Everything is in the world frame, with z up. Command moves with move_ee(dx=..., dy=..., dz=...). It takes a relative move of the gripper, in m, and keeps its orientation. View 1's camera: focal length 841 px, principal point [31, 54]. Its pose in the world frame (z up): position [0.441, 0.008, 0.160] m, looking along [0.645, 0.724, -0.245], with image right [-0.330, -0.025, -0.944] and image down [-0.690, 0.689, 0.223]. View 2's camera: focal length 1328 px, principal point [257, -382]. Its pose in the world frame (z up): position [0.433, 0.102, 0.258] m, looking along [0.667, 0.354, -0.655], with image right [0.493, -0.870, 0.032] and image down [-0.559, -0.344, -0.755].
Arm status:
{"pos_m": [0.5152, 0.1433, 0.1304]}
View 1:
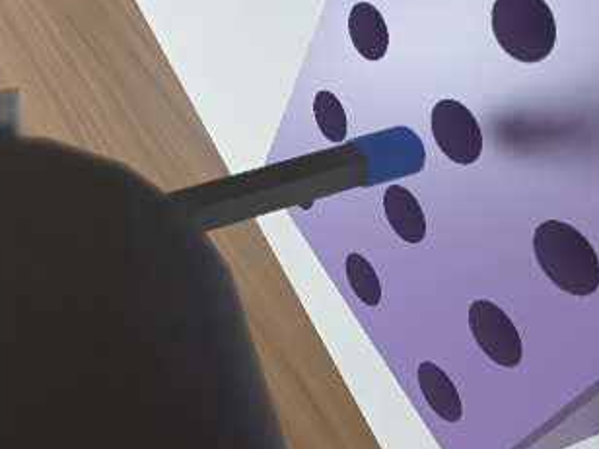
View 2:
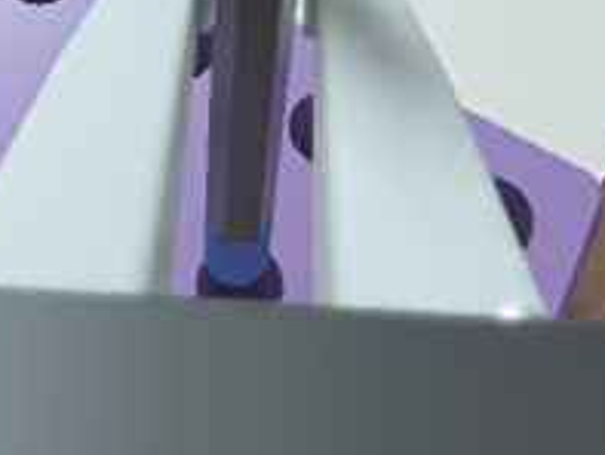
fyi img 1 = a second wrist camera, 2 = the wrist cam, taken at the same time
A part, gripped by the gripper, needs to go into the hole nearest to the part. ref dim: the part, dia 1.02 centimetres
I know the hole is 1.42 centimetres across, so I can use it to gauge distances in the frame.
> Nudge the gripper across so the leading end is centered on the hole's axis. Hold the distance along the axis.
move_ee(dx=0.0003, dy=-0.0008, dz=0.0000)
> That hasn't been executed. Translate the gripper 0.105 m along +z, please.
move_ee(dx=0.0000, dy=0.0000, dz=0.1050)
